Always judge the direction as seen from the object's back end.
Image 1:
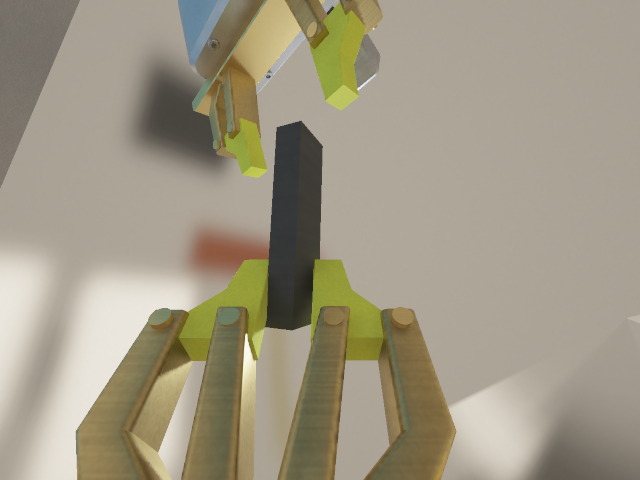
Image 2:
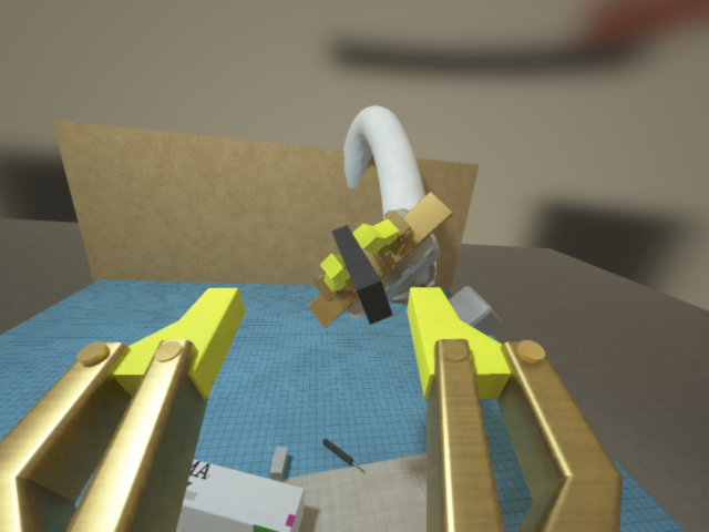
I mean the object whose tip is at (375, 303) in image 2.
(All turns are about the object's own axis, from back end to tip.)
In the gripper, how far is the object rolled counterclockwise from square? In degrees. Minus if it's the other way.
+24
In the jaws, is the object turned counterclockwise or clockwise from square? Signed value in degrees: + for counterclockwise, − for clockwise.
+24
